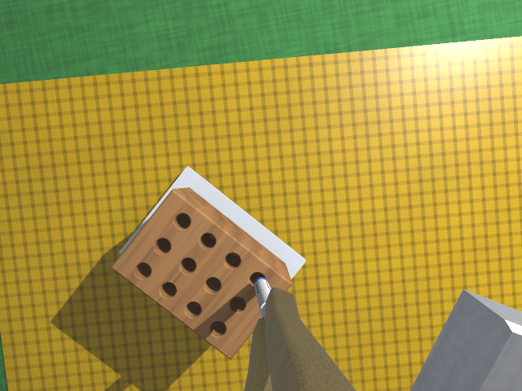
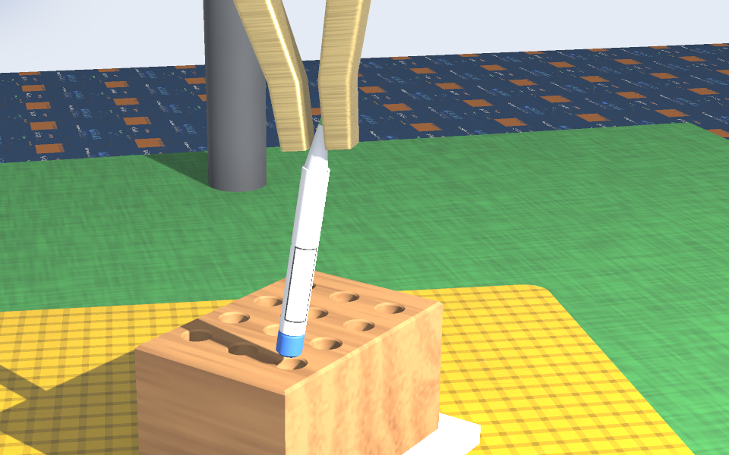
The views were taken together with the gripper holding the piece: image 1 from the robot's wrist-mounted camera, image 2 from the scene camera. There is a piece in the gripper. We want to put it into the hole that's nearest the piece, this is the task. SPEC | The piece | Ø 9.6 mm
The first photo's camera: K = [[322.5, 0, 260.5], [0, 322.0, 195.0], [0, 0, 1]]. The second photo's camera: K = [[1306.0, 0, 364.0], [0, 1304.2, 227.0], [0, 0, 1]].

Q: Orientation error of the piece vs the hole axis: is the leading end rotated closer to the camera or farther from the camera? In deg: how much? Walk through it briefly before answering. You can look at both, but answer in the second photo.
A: Leading end at (288, 352)
50 mm back along its center line: (307, 224)
If it were straight, that would be at (288, 220)
The difference has a component of 2.0 px closer to the camera
At about 0.88 px/mm, that's 2.0 / 0.88 = 2.3 mm
Its rear end leans asin(2.3 / 50) = 3° that way, so its leading end points farther from the camera
So: farther, 3°
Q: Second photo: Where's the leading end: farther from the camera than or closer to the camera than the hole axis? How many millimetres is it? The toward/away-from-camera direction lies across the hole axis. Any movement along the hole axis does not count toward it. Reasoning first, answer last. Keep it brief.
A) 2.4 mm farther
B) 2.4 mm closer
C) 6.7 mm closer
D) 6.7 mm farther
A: The second photo: leading end at (288, 352), hole at (290, 362)
The first photo: leading end at (260, 283), hole at (257, 280)
Let g be the gap along the axis, d the offset away from the second photo's camera, and s the offset to the right in the second photo
s ≈ -0.8 mm
In the second photo it looks 3.5 mm out along the axis: 0.91 g + 0.41 d = 3.5
In the first photo it looks 2.4 mm across the axis (right is positive): -1.0 d + 0.04 s = 2.4
Solving: g = 4.9 mm, d = -2.4 mm
So: B
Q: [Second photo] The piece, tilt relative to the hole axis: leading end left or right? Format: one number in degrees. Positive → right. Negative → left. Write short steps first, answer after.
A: Leading end at (288, 352)
50 mm back along its center line: (307, 224)
If it were straight, that would be at (288, 220)
The difference has a component of 19.7 px right
At about 2.88 px/mm, that's 19.7 / 2.88 = 6.8 mm
Its rear end leans asin(6.8 / 50) = 8° that way, so its leading end points left
So: -8
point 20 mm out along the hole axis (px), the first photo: (257, 290)
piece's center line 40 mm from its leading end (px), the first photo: (265, 296)
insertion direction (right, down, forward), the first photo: [-0.01, -0.04, 1.00]
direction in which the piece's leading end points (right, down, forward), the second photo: [-0.15, 0.93, 0.34]
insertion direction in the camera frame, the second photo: [-0.01, 0.95, 0.31]
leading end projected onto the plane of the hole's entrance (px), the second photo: (288, 365)
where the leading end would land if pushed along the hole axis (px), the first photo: (260, 281)
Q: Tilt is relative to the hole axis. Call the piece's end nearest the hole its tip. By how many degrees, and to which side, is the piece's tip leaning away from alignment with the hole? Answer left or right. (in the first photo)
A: 3 degrees, left
